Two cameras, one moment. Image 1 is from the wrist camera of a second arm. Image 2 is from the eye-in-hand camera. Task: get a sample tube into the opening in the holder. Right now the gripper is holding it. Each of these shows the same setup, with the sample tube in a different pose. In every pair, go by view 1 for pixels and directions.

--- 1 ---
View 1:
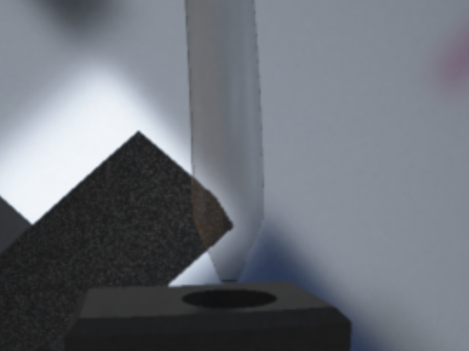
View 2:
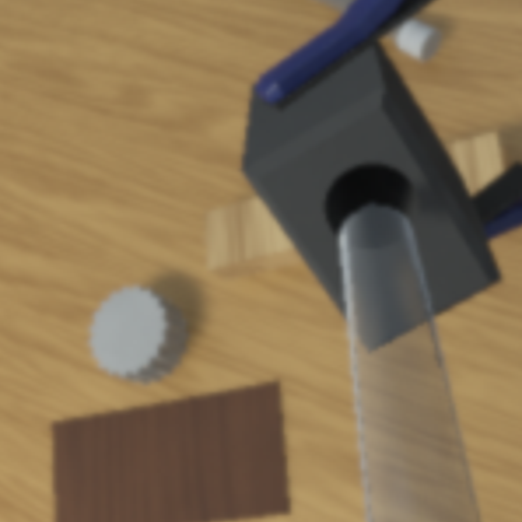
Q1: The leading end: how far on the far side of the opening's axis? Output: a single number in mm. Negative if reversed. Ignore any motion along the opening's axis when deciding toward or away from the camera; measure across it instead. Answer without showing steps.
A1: 0.0
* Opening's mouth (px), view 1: (229, 298)

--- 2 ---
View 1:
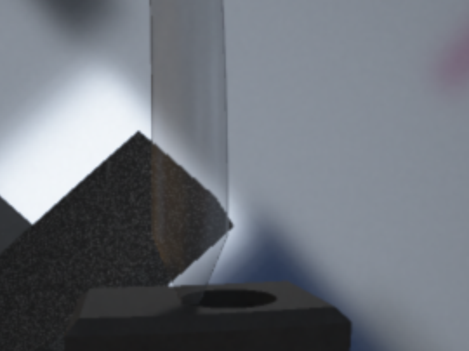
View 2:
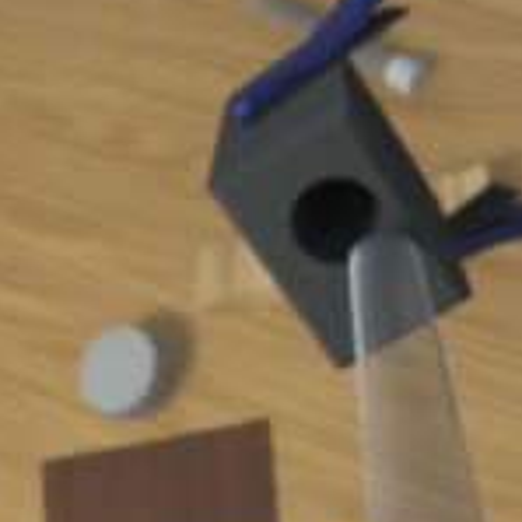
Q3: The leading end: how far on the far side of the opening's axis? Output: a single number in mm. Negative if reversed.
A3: -4.7
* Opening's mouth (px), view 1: (229, 298)

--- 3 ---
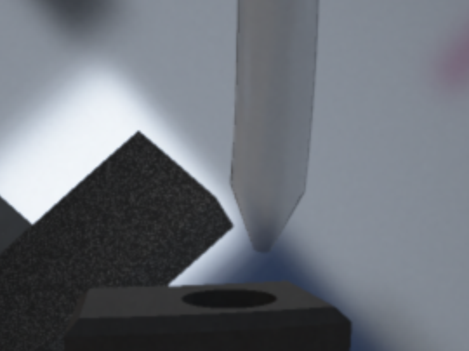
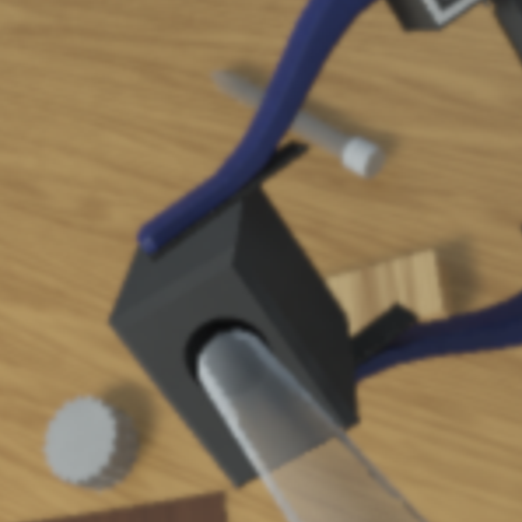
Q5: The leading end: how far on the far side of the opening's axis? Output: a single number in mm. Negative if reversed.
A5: -1.3
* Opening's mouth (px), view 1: (229, 298)

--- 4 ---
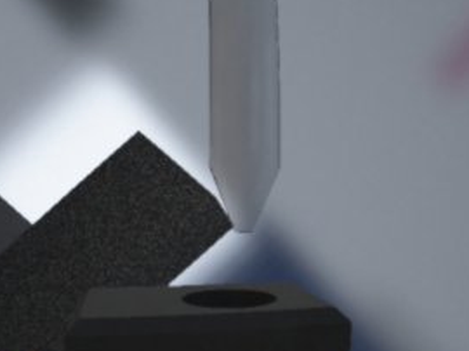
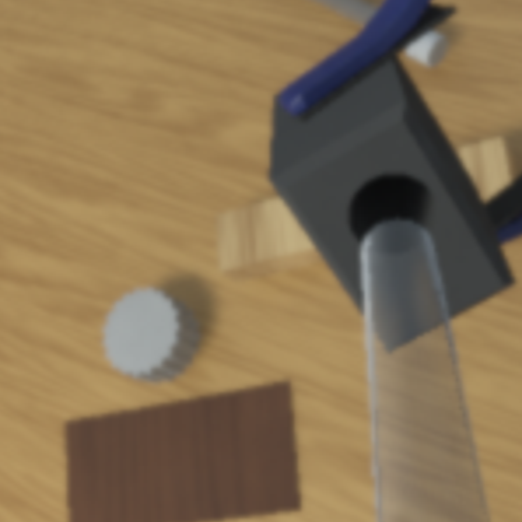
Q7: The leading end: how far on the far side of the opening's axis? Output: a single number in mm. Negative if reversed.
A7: -0.1
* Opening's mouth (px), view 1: (229, 298)

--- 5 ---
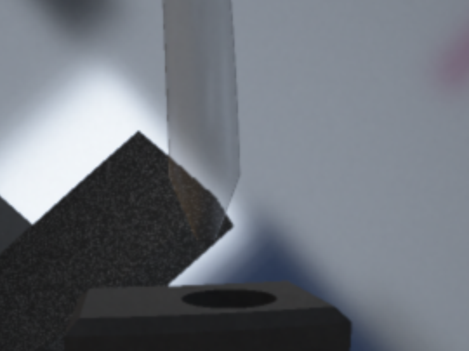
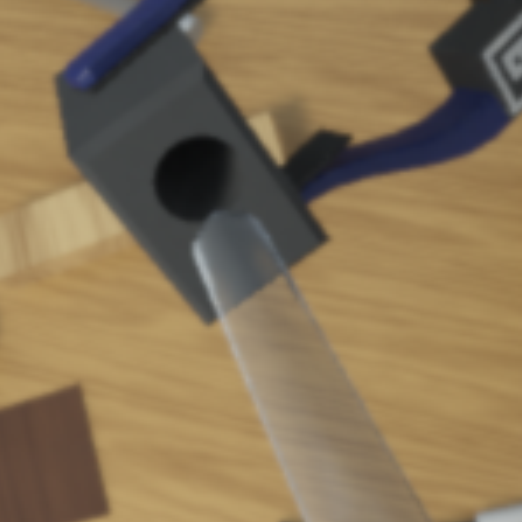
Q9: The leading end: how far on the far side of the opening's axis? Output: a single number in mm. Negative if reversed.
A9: +0.1
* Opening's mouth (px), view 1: (229, 298)
